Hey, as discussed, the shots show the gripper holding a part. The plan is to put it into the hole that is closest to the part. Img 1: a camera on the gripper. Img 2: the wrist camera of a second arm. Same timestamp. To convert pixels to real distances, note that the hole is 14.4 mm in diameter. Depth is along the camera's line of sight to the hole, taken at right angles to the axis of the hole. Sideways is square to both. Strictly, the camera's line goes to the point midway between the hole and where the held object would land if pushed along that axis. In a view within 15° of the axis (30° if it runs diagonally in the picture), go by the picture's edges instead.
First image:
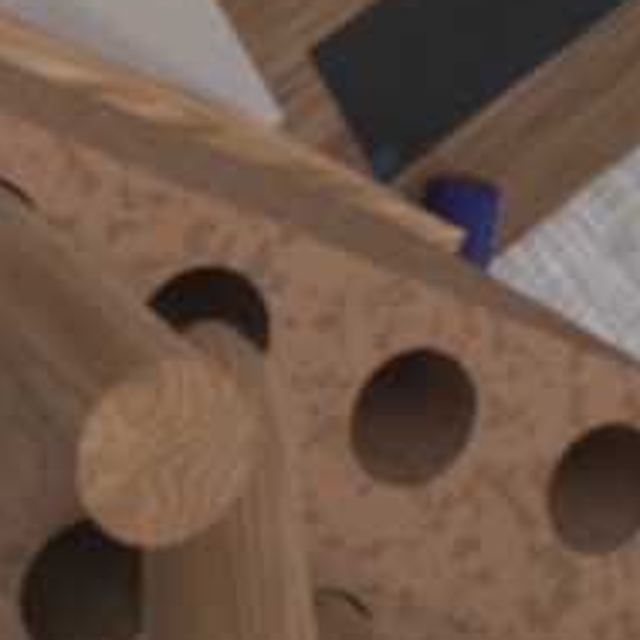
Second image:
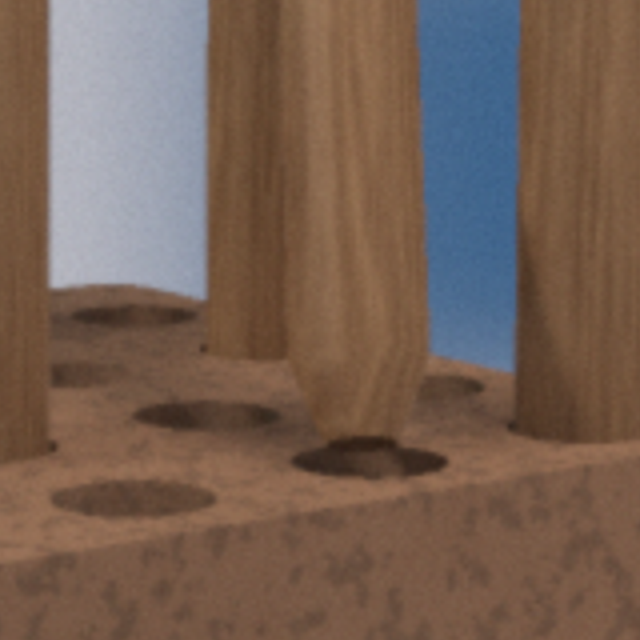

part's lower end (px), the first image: [210, 352]
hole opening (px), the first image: [202, 339]
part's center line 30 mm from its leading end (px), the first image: [224, 565]
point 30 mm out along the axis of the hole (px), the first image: [350, 463]
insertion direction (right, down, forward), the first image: [-0.36, -0.13, 0.92]
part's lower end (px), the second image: [361, 444]
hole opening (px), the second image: [369, 461]
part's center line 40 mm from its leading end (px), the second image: [348, 27]
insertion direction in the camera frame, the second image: [-0.01, 0.99, 0.11]
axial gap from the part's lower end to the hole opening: 2 mm
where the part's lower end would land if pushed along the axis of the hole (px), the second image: [361, 461]
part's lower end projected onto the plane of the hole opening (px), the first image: [203, 346]
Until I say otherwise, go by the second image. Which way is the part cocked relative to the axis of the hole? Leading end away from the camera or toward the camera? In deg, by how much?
toward, 25 degrees
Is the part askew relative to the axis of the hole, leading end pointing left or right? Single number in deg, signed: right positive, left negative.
2
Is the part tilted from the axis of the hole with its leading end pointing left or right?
right
